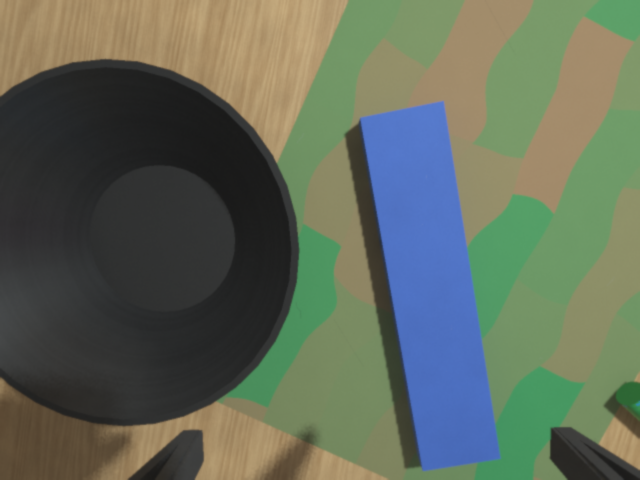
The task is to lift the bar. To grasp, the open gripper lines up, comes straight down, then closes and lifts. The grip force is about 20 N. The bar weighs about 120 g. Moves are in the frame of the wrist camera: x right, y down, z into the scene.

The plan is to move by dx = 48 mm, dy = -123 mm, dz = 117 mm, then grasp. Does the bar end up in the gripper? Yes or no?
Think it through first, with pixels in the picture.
Open fingertips: (351, 116) and (518, 111)
Their height above the table: 3 mm
Way in: clear.
The fingers overlap it by 12 mm from their tips.
Width at the pads: 43 mm
Once gripped, the pads press on it head-on.
Weight: about 120 g
Center of mass: (429, 291), 99 mm horizontally from the middle of where it's gripped
The pads can hold that.
Answer: Yes

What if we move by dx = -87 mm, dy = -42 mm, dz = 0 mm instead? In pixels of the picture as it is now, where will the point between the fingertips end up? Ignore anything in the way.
(44, 284)

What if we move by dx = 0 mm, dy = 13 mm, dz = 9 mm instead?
(370, 472)

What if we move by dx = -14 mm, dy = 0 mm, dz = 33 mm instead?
(320, 396)

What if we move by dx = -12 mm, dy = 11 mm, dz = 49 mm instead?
(325, 409)

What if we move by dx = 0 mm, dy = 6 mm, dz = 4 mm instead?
(372, 458)

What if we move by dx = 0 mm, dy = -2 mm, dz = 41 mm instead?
(359, 381)

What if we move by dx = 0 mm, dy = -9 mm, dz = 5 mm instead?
(372, 401)

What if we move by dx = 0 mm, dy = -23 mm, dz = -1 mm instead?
(375, 358)
